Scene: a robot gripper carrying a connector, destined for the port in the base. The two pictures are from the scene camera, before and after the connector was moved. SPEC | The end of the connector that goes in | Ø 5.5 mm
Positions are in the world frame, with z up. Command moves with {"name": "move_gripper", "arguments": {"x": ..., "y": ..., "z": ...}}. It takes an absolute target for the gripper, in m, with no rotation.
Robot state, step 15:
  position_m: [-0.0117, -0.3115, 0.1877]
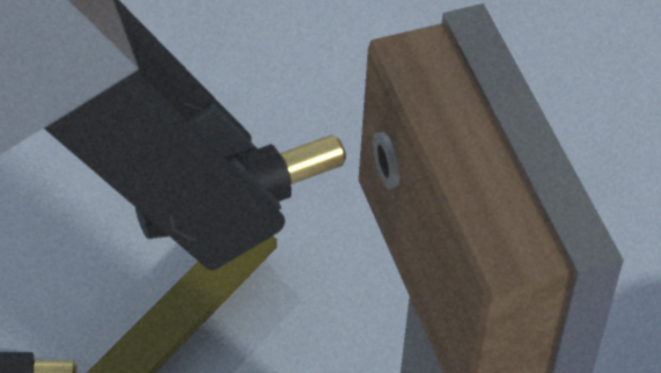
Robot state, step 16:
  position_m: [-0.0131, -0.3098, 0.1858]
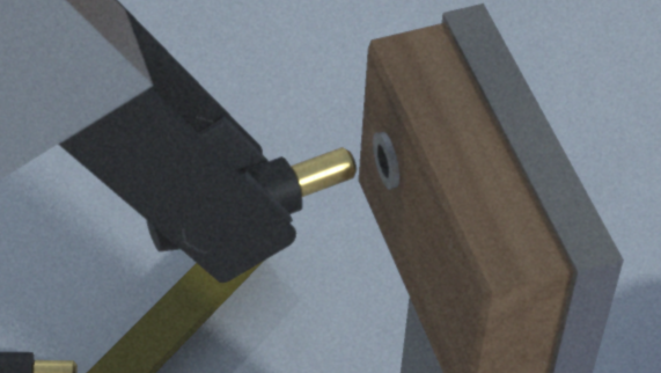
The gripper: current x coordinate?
-0.0131 m
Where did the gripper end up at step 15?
[-0.0117, -0.3115, 0.1877]
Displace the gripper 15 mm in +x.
{"name": "move_gripper", "arguments": {"x": 0.0019, "y": -0.3098, "z": 0.1858}}
